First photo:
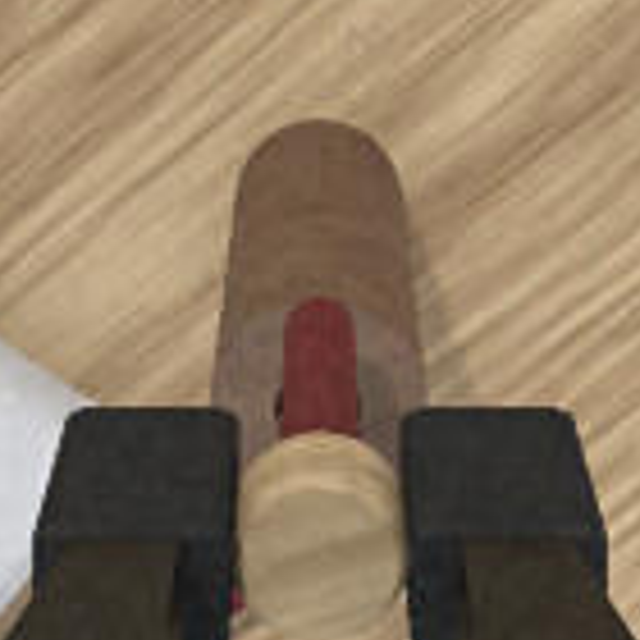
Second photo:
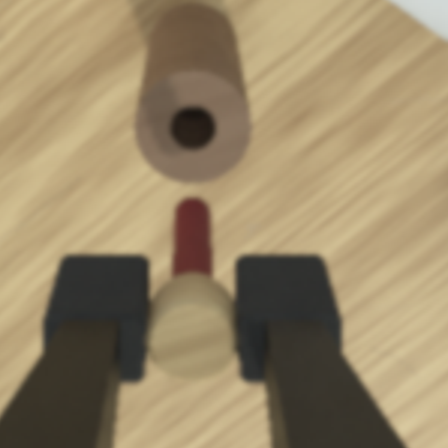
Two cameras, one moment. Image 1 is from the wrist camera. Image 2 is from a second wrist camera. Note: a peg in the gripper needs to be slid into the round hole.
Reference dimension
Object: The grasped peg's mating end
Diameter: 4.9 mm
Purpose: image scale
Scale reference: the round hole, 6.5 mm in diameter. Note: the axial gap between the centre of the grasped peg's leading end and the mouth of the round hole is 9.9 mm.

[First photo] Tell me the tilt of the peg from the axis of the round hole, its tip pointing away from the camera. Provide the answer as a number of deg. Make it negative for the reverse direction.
0

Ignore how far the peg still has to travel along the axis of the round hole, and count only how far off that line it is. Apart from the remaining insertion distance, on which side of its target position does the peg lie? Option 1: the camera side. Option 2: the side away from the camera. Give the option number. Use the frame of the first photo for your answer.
1

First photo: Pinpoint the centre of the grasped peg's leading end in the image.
(319, 331)

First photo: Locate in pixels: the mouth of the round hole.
(318, 407)

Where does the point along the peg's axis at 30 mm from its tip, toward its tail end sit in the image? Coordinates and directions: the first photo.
(319, 493)

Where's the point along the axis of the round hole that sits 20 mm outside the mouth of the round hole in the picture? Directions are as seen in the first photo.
(318, 512)

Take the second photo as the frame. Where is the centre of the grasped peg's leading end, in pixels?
(192, 214)

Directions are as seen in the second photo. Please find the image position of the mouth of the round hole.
(193, 128)

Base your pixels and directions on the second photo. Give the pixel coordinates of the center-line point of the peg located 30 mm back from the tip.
(192, 304)

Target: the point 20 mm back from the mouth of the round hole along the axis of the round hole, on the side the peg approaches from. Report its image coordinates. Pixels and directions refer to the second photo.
(193, 169)

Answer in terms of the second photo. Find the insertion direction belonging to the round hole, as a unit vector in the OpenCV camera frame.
[0.00, -0.26, 0.96]

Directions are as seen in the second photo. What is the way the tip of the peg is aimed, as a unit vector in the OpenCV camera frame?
[0.00, -0.27, 0.96]

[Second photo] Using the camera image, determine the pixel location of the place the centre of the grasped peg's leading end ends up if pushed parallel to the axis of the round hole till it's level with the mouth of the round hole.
(192, 191)

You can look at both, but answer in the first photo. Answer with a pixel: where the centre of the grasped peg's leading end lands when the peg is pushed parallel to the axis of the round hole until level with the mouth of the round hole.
(319, 288)

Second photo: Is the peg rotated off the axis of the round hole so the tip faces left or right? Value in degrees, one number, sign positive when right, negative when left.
0
